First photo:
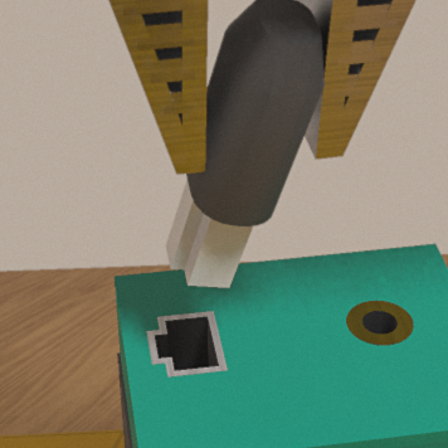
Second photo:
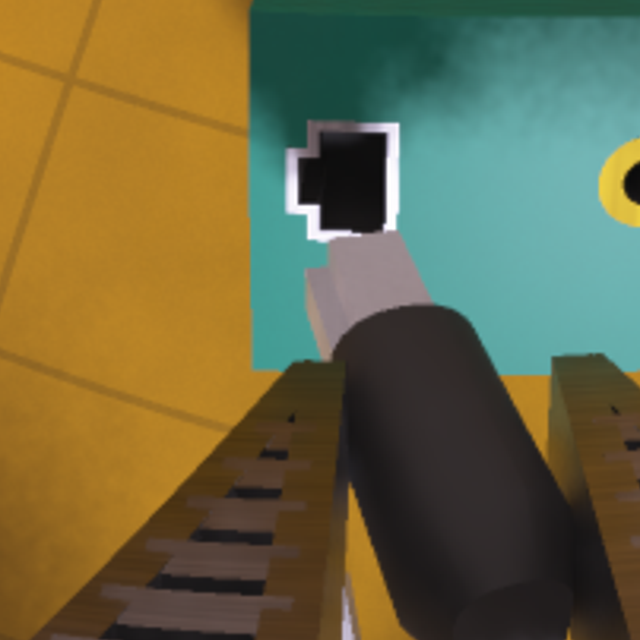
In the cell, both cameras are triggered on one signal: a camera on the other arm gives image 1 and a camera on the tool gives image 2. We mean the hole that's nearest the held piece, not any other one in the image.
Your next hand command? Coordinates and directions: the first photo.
Swing the held piece's rear end 15 degrees left and 5 degrees farther from the camera, pivoting on its tip. Shift the held piece 1.9 mm left and 1.6 mm farther from the camera. Then push it straight in.
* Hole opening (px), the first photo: [191, 343]
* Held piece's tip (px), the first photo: [201, 260]
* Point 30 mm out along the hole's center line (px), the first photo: [188, 195]
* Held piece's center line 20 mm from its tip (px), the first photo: [237, 161]
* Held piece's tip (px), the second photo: [362, 281]
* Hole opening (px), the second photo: [352, 183]
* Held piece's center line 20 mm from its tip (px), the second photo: [418, 416]
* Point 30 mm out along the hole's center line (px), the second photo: [339, 324]
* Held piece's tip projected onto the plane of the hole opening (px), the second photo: [367, 198]
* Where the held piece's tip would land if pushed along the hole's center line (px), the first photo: [202, 349]
